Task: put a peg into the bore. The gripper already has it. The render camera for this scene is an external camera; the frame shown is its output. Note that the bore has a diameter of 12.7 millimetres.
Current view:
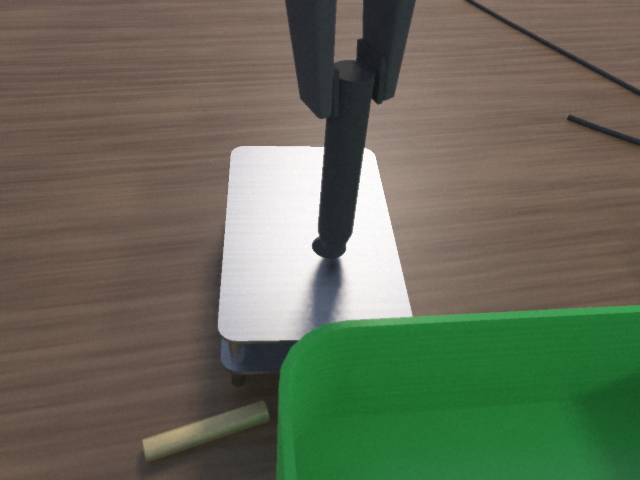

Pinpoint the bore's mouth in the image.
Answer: (329, 246)

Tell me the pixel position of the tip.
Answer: (333, 245)

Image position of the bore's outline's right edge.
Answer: (346, 248)

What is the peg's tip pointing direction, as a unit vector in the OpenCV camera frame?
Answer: [-0.06, 0.73, 0.68]

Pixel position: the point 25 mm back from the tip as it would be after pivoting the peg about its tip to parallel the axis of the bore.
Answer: (339, 189)

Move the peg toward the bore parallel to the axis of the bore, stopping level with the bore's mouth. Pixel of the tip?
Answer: (332, 252)

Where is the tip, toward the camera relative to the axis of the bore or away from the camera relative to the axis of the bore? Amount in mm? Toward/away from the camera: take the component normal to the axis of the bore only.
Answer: 3.0 mm toward

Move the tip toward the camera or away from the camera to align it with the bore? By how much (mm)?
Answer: 3.0 mm away
